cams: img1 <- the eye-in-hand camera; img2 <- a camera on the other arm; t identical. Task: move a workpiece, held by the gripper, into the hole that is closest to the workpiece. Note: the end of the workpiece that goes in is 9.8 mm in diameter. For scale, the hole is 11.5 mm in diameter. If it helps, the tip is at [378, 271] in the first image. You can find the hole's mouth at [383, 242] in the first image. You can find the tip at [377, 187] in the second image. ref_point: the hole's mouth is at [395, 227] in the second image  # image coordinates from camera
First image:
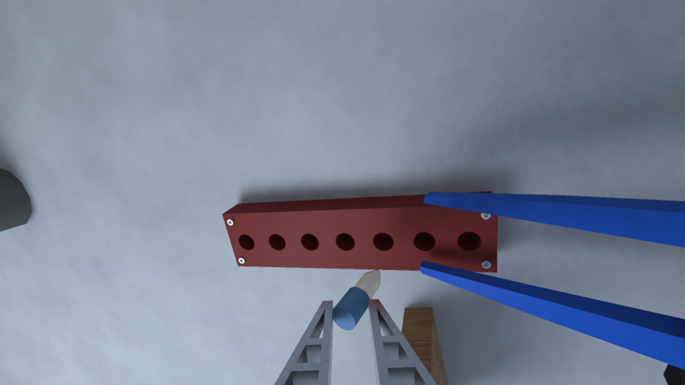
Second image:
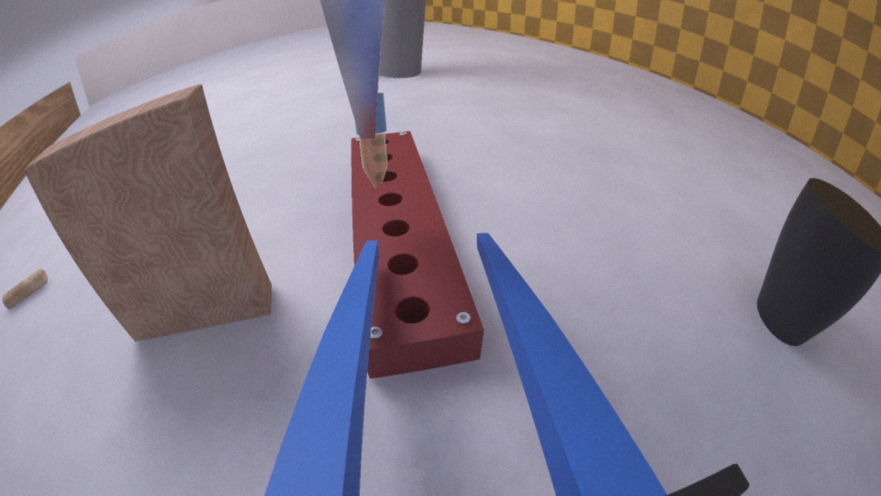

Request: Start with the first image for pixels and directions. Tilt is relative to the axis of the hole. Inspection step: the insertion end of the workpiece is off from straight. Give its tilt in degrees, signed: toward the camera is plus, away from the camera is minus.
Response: 5°
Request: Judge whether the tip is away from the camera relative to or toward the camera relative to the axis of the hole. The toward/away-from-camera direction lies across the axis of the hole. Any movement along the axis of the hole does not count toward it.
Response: Away
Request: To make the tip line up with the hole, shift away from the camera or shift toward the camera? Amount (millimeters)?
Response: Toward, 5.2 mm
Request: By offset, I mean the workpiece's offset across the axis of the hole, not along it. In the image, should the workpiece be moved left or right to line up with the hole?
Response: Left
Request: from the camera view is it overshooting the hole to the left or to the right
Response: to the right
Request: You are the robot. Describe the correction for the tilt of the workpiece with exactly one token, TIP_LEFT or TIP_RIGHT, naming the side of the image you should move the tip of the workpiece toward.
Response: TIP_LEFT
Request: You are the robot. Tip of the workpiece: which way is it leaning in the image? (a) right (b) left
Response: a
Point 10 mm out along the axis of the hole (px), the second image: [393, 208]
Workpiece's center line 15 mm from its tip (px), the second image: [373, 150]
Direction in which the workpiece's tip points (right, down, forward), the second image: [0.05, 0.89, 0.45]
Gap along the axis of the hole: 20.8 mm
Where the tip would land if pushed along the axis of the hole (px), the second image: [383, 229]
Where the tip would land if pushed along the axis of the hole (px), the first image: [384, 250]
